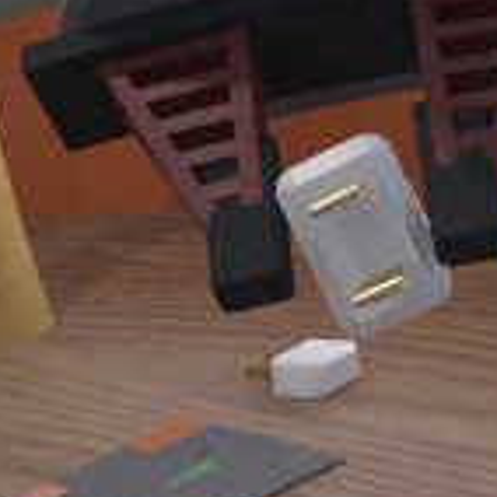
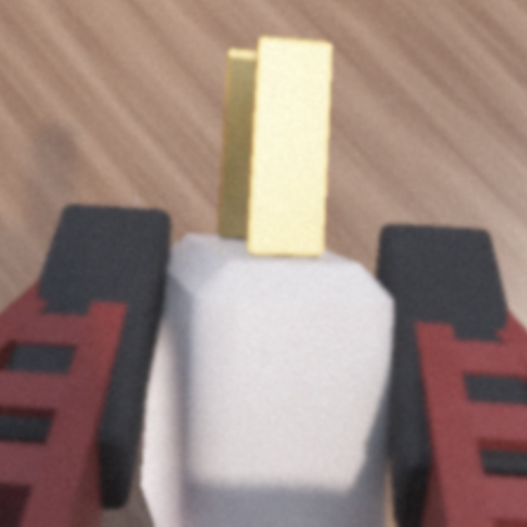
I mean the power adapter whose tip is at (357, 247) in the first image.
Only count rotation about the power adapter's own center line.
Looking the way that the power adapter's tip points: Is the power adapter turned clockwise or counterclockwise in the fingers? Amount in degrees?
Clockwise, 15°
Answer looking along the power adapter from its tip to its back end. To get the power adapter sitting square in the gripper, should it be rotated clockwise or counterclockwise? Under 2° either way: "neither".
Clockwise
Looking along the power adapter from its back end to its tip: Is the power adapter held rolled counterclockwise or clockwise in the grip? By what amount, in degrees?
Clockwise, 15°
